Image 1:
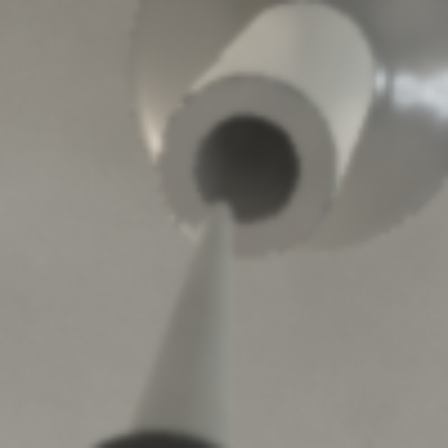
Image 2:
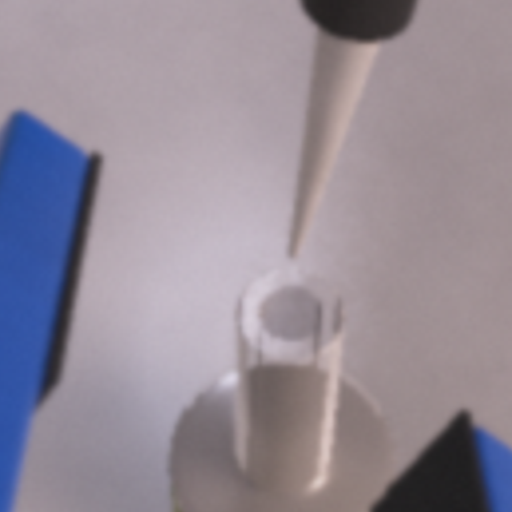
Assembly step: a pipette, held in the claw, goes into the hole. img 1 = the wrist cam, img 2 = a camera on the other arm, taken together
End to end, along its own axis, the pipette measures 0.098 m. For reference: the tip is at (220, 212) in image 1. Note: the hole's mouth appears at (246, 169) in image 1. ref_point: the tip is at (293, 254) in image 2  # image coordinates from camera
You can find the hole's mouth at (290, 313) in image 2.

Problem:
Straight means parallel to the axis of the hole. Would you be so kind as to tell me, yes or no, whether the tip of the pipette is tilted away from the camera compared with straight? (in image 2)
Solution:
No

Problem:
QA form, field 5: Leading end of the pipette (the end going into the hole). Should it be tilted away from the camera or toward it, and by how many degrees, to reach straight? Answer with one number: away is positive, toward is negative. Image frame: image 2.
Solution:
8°

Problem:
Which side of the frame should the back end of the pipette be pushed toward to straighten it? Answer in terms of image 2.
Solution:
Left

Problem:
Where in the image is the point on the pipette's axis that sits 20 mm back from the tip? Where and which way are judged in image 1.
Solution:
(201, 314)

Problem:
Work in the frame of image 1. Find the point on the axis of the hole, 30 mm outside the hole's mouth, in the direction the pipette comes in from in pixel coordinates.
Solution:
(201, 245)

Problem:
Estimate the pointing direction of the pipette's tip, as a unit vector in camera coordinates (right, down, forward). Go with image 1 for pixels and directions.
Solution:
[0.10, -0.60, 0.80]

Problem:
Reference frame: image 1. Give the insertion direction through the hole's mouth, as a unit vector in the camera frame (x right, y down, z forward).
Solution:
[0.17, -0.45, 0.88]

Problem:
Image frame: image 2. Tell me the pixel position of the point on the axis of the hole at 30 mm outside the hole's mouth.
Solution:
(296, 212)

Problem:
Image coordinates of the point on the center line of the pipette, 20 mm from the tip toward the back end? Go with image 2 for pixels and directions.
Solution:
(315, 166)

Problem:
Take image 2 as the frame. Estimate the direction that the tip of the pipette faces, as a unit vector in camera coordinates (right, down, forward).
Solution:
[-0.13, 0.53, 0.84]

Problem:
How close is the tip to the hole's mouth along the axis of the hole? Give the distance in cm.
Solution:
1.83 cm

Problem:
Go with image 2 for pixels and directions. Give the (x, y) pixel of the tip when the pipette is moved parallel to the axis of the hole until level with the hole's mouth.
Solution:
(290, 313)

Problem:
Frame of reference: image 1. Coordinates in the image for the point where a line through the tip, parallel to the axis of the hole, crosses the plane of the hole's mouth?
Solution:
(246, 168)
